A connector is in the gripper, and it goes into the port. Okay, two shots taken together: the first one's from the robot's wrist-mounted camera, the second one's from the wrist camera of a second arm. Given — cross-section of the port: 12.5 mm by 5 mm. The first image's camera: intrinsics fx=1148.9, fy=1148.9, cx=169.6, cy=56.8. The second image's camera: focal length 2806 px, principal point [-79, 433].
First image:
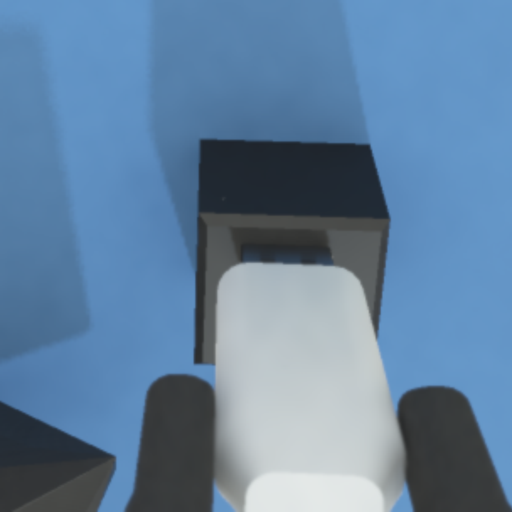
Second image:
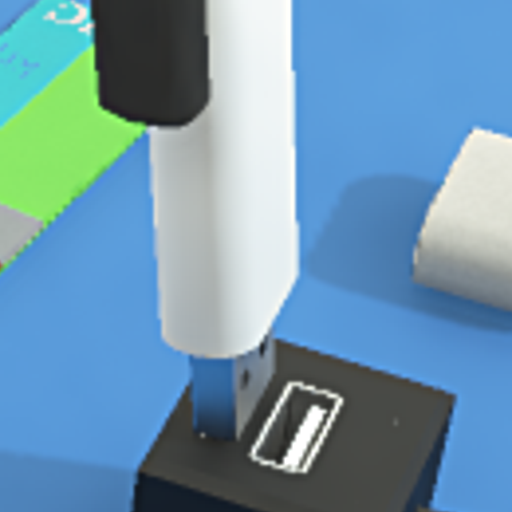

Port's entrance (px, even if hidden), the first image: [282, 297]
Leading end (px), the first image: [285, 259]
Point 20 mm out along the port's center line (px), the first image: [292, 394]
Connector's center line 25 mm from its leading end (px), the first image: [295, 350]
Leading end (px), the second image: [234, 403]
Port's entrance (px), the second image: [296, 427]
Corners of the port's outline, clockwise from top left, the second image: [292, 384], [339, 399], [301, 472], [252, 457]
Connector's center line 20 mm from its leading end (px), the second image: [227, 238]
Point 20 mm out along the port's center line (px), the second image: [326, 267]
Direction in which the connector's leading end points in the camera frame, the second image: [0.10, 0.78, 0.61]
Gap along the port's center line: 1 mm
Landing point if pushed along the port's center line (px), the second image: [233, 408]
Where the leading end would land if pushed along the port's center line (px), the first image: [284, 257]
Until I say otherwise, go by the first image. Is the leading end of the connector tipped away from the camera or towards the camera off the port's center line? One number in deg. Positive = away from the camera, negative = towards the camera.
9
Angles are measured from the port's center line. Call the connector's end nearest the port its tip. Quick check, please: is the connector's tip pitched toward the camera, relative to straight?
No
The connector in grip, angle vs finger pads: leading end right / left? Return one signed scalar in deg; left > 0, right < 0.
0
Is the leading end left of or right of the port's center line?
Right
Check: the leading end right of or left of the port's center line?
Right
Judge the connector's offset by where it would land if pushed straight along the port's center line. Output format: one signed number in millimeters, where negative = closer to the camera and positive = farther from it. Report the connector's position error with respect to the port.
-7
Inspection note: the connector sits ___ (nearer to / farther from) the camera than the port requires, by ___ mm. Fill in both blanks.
Nearer to, 7 mm
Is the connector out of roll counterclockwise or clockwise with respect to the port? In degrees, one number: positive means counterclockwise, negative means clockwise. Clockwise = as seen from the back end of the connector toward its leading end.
0
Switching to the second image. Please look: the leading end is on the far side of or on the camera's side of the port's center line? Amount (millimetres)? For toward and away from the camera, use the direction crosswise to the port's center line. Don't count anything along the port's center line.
1 mm to the far side
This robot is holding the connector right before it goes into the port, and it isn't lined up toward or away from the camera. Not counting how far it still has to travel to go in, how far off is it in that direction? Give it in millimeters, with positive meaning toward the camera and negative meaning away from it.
-1 mm
